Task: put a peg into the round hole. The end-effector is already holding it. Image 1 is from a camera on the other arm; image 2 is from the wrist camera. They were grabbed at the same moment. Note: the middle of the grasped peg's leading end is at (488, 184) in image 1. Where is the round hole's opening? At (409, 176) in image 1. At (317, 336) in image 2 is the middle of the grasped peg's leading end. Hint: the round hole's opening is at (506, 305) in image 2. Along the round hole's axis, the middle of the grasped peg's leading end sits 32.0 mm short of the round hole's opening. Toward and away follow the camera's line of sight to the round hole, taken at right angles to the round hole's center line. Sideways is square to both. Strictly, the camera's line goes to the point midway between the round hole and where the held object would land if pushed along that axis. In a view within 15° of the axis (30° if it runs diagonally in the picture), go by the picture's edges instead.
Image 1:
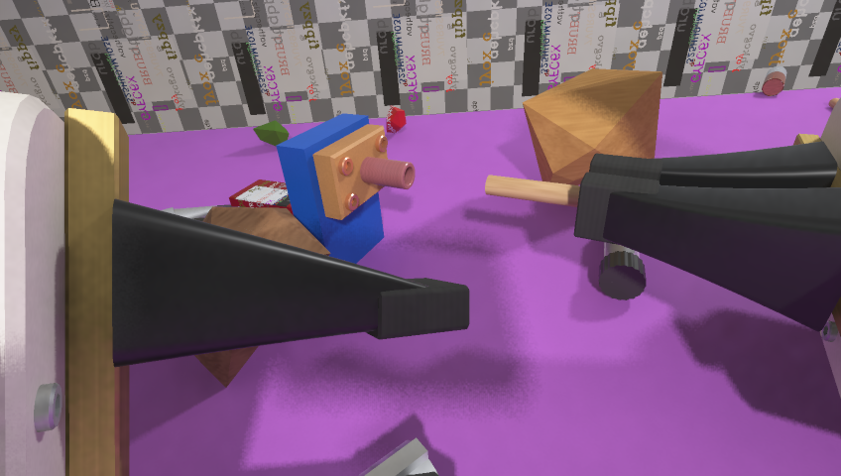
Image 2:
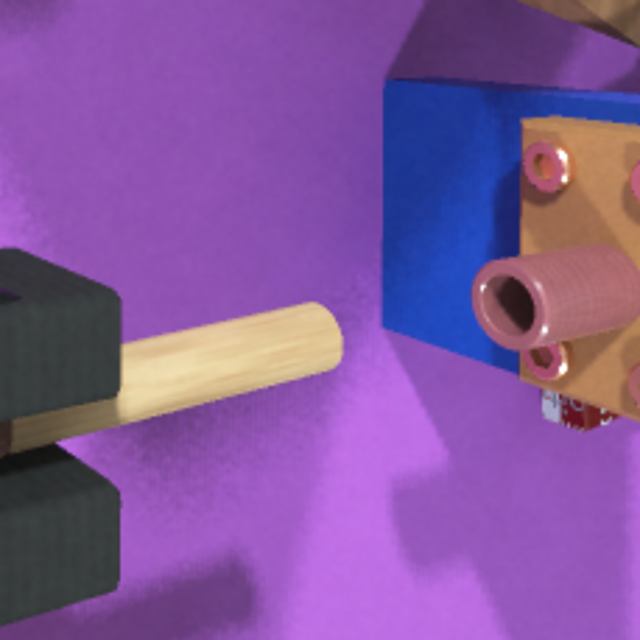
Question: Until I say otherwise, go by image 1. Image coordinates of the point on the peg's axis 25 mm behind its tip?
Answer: (563, 194)
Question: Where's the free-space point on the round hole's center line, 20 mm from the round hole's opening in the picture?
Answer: (457, 183)
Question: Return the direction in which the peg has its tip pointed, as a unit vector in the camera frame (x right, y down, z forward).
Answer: [-0.90, -0.17, 0.40]
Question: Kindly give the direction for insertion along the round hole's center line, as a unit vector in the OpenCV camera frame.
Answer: [-0.88, -0.19, 0.43]
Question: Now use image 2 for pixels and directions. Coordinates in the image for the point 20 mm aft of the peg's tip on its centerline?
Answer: (159, 374)
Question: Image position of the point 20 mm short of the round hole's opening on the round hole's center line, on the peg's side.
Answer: (386, 329)
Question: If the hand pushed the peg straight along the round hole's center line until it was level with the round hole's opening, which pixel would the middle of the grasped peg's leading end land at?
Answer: (521, 295)
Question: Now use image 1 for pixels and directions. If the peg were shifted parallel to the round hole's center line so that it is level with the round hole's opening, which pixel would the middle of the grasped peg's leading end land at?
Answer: (406, 172)
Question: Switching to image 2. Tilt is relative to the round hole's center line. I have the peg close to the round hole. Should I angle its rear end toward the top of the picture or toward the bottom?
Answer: Top
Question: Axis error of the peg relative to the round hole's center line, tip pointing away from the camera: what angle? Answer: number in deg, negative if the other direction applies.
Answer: -0.8
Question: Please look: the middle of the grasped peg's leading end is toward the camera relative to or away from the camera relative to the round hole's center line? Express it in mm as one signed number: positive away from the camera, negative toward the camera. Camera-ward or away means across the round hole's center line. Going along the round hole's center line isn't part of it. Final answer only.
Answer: -2.4
